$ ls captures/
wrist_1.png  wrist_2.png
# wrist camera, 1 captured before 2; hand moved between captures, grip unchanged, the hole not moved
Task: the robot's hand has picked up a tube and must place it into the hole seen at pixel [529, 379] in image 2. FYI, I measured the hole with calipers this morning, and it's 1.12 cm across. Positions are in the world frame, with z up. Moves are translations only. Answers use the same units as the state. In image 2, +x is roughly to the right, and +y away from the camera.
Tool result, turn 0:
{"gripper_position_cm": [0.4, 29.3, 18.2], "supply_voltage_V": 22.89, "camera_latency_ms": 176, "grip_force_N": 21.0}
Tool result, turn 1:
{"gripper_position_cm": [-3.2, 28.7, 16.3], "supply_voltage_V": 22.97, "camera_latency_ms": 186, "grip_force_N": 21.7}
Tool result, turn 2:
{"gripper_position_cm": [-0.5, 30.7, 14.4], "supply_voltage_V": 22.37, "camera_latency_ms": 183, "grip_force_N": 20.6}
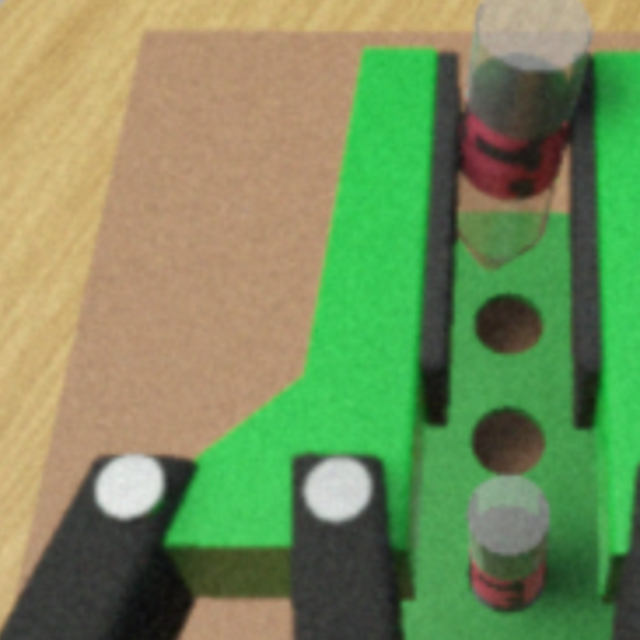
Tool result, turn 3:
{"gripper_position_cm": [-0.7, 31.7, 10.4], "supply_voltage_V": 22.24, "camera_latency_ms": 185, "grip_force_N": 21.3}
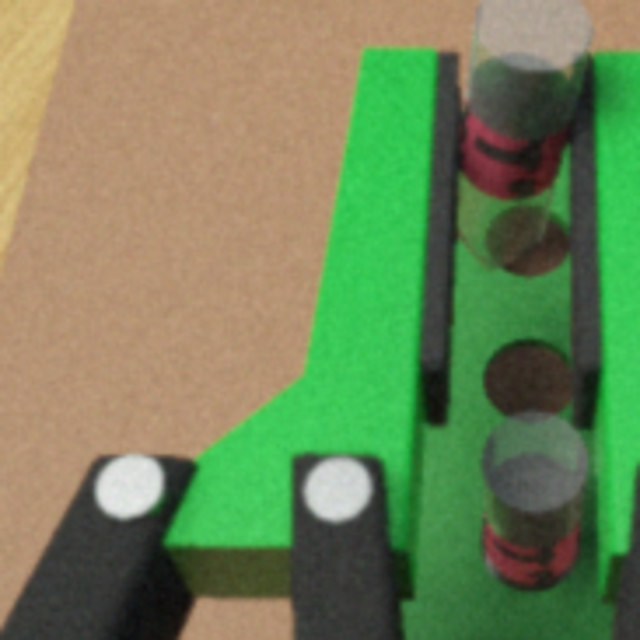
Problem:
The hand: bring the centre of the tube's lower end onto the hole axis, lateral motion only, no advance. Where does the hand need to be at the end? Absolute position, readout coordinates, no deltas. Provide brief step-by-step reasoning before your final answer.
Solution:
Now at [-0.7, 31.7, 10.4]
Move by [0.5, -0.6, 0.0]
x: -0.7 + 0.5 = -0.2
y: 31.7 - 0.6 = 31.1
z: 10.4 + 0.0 = 10.4
Answer: [-0.2, 31.1, 10.4]
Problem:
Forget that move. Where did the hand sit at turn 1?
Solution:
[-3.2, 28.7, 16.3]
